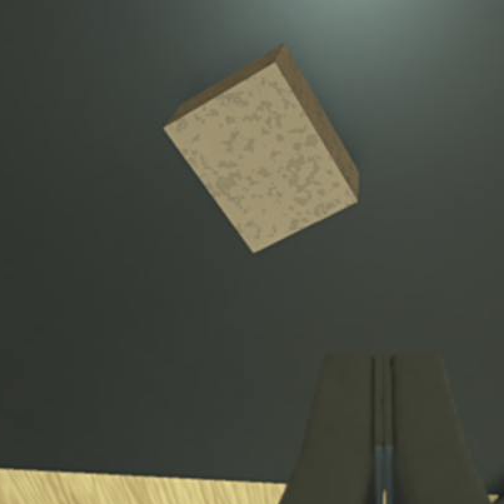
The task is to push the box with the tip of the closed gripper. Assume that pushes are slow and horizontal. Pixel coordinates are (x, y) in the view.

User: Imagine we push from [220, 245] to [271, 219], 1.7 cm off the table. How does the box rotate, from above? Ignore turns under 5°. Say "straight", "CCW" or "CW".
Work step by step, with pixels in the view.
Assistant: In the view, it goes mostly right.
The center of mass is at [268, 151].
The push's line passes below the center of mass.
Pushing right, below the center of mass, turns it counterclockwise.
Answer: CCW
